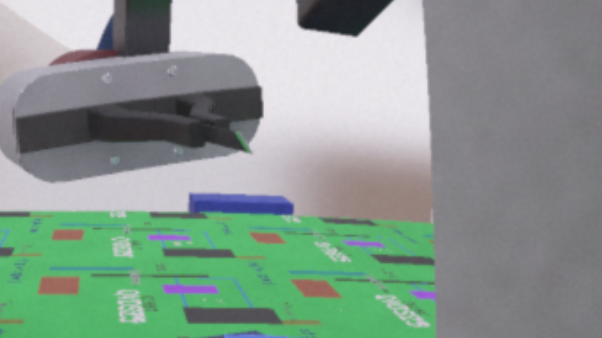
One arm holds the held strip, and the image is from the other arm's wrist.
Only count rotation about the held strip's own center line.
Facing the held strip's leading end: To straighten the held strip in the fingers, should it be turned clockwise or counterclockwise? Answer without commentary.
Clockwise

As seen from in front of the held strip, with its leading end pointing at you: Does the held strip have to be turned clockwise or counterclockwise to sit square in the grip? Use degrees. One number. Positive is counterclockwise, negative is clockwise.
-29
